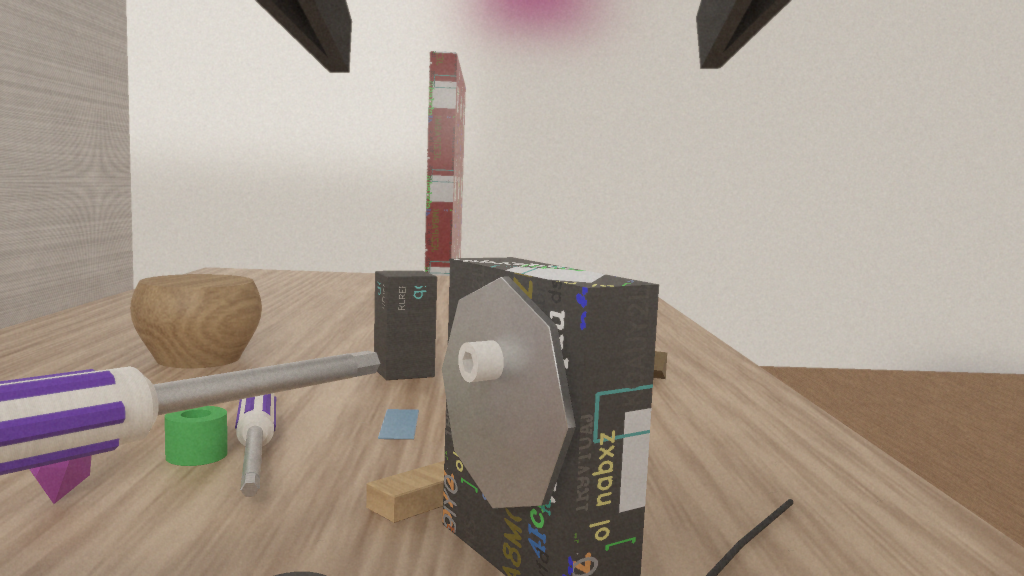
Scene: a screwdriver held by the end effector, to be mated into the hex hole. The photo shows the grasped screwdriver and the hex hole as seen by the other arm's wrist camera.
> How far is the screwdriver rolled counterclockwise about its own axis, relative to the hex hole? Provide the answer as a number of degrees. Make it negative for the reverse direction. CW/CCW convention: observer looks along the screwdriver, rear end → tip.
0
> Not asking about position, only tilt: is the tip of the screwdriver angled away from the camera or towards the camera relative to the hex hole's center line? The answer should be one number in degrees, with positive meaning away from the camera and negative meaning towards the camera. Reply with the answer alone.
21
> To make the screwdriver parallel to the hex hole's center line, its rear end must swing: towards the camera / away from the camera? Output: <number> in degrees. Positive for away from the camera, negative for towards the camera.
21
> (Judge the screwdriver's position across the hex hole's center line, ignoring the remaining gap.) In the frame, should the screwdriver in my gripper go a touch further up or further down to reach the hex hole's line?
down
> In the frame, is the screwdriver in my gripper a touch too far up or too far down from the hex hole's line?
up
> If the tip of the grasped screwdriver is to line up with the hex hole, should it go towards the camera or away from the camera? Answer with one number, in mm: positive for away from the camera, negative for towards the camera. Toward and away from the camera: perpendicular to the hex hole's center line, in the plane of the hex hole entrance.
0.9
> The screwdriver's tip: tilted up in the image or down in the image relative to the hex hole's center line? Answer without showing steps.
up
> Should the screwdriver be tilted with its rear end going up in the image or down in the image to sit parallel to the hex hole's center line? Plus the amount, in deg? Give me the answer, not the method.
4° up
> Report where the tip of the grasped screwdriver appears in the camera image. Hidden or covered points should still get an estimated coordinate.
(372, 361)
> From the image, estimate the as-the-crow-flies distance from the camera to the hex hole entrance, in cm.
27.3 cm
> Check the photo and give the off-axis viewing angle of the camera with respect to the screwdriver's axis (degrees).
47
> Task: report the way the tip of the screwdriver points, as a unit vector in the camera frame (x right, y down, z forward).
[0.59, -0.06, 0.81]
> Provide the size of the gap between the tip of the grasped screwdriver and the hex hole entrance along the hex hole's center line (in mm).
34.8
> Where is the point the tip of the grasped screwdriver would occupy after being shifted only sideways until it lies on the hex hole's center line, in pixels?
(372, 372)
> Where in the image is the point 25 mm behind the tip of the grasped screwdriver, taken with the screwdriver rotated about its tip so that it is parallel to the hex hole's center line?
(295, 369)
